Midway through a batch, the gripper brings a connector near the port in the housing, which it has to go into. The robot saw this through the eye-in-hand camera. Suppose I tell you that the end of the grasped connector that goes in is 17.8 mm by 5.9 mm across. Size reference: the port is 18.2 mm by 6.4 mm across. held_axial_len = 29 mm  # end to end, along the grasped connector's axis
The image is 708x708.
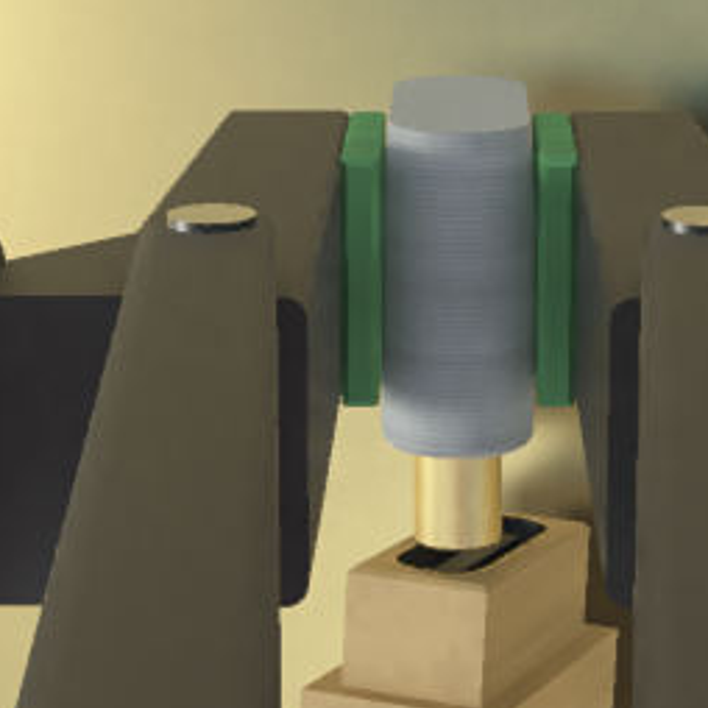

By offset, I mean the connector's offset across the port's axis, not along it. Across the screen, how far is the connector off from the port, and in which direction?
1 mm to the left

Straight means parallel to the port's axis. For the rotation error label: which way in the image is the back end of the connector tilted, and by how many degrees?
Left, 3°

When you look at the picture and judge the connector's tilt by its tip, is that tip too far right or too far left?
The tip is too far right.

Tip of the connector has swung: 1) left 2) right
2

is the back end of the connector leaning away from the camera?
no

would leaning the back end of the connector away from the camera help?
yes

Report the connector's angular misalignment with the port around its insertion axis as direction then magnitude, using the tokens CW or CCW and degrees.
CCW 21

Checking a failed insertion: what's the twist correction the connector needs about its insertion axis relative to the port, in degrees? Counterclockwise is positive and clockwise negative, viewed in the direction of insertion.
-21°
